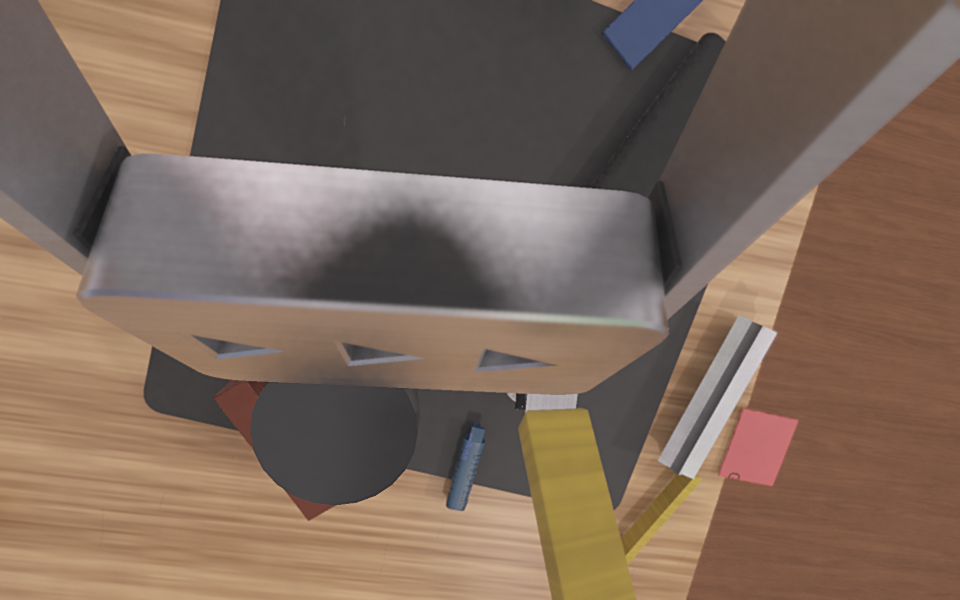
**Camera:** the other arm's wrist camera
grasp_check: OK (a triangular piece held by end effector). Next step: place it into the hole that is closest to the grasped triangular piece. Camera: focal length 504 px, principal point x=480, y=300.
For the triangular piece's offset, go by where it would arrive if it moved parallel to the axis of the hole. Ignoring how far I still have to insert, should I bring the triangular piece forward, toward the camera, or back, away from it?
I should bring it forward.
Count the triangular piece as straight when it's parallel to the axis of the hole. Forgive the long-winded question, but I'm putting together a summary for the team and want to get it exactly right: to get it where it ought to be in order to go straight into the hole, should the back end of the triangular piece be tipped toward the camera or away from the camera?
Away
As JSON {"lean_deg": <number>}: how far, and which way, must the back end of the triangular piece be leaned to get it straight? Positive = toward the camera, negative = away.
{"lean_deg": -2}
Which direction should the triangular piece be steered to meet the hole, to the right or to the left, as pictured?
It should be steered to the left.
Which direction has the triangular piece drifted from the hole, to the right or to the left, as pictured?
It has drifted to the right.
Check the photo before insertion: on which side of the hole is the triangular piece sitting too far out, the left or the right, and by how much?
The right, 6.2 mm
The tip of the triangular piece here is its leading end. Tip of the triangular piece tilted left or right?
Left
